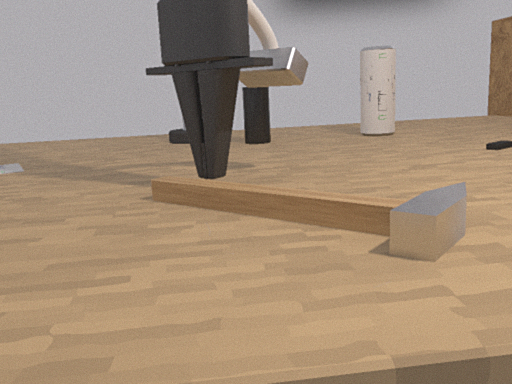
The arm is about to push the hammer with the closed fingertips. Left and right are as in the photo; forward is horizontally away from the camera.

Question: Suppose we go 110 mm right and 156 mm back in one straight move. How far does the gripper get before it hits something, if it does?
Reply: About 93 mm
